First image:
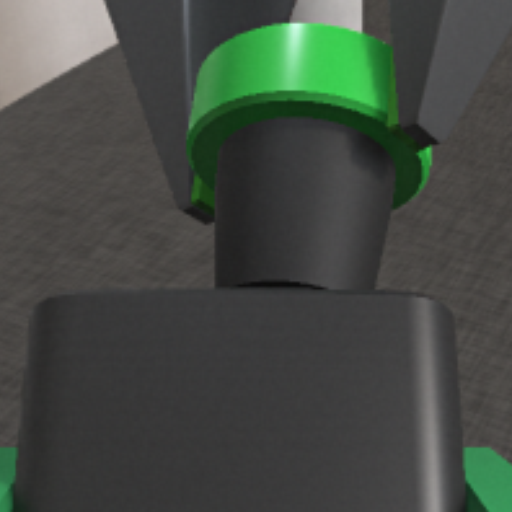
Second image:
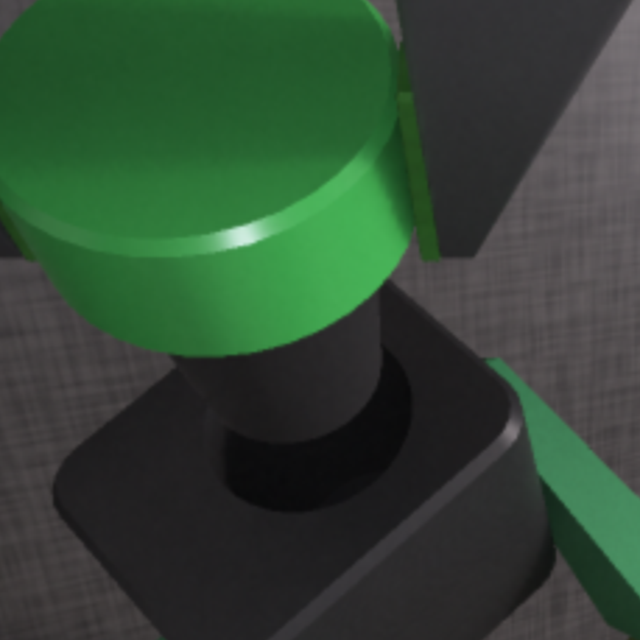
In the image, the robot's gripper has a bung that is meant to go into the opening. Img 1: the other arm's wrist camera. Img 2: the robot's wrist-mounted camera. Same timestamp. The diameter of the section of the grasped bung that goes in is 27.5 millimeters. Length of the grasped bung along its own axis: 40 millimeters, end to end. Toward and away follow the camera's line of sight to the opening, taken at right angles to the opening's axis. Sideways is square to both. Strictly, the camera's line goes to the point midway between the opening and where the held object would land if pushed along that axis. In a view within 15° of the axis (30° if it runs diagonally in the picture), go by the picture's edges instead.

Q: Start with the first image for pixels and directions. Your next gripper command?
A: Swing the bung's tail end 6° left and 2° farther from the camera, pivoting on its leading end. Shift the bung 1.8 mm left and 1.6 mm closer to the camera. Then slide it straight in.
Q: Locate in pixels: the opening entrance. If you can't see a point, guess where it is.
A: (278, 357)
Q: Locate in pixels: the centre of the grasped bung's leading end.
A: (290, 314)
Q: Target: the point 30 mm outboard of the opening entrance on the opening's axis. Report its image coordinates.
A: (277, 181)
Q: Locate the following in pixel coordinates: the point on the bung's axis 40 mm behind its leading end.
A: (314, 94)
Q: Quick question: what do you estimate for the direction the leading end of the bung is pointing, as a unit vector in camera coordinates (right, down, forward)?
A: [-0.12, 0.96, -0.25]
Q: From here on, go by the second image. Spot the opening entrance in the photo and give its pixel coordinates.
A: (307, 416)
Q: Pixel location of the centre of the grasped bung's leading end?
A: (291, 366)
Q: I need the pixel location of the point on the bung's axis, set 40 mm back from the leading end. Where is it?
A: (185, 80)
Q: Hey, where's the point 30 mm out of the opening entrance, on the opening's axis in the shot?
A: (211, 257)
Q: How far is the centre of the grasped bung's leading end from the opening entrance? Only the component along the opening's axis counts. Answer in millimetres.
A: 7.6 mm
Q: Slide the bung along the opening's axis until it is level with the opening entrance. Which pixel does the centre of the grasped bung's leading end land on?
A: (310, 400)
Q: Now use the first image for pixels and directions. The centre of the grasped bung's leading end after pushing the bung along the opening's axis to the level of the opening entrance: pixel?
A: (291, 361)
